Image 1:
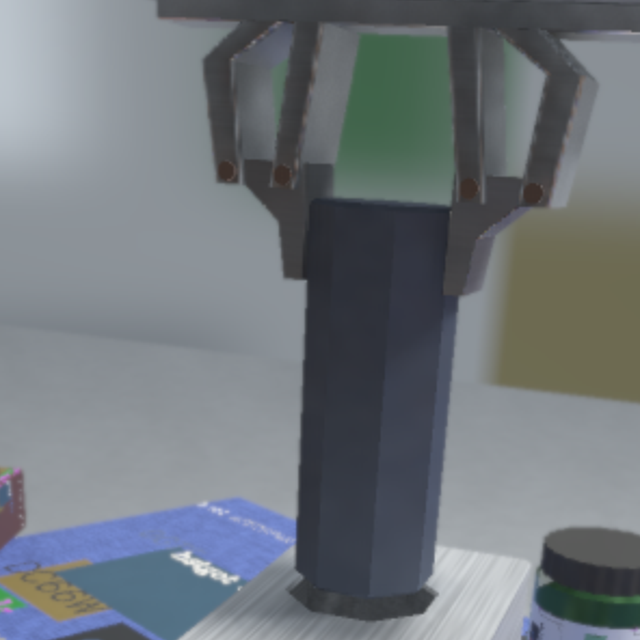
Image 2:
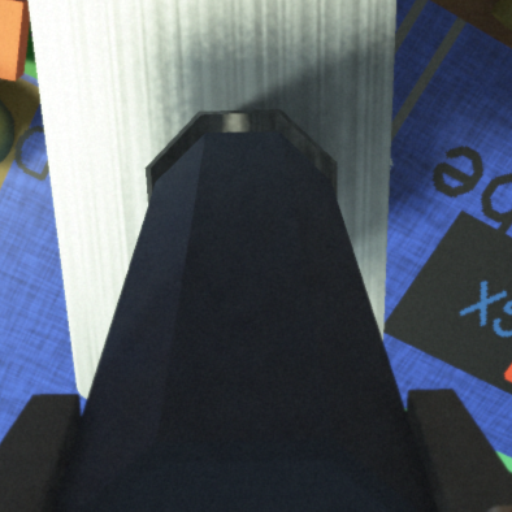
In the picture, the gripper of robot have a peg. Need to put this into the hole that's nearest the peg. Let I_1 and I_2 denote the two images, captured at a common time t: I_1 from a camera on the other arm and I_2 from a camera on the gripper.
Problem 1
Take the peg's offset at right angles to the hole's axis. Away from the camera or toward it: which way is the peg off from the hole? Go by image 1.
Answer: away

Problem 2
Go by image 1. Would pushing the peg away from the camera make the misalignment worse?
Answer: Yes

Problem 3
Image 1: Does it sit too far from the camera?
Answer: Yes.
